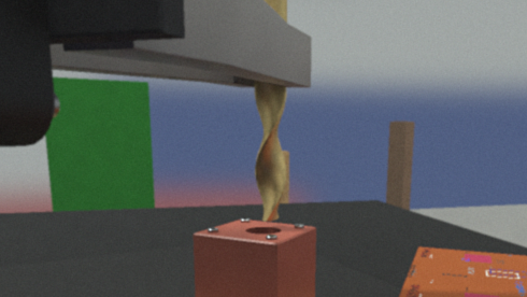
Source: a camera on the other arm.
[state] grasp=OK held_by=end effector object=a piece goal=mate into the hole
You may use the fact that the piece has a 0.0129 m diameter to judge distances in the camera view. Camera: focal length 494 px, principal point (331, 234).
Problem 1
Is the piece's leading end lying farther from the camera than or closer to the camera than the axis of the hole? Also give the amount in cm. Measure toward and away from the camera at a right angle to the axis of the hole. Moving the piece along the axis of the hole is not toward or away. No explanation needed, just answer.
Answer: Farther, 0.48 cm
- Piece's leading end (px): (270, 218)
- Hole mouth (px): (263, 230)
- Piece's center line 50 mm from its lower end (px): (270, 95)
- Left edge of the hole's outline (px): (245, 230)
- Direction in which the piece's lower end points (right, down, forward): [-0.02, 0.98, 0.21]
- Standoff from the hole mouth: 0.41 cm
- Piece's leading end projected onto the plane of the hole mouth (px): (270, 228)
